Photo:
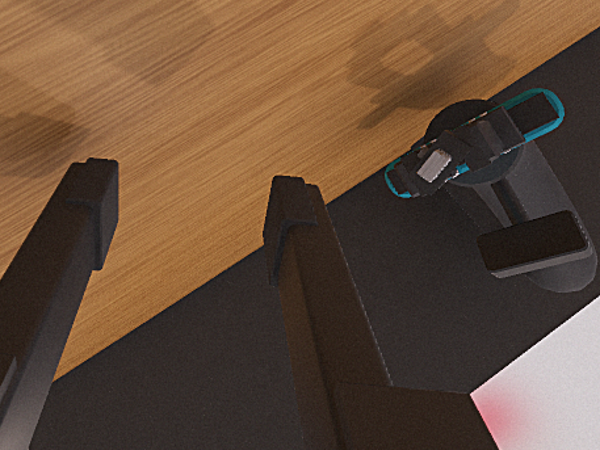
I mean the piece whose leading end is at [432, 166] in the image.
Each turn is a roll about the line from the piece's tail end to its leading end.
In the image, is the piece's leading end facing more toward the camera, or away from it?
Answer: Toward
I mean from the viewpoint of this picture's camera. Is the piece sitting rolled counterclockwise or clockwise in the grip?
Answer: Counterclockwise
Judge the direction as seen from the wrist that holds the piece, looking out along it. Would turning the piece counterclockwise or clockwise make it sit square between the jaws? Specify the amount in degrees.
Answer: Counterclockwise, 24.4 deg
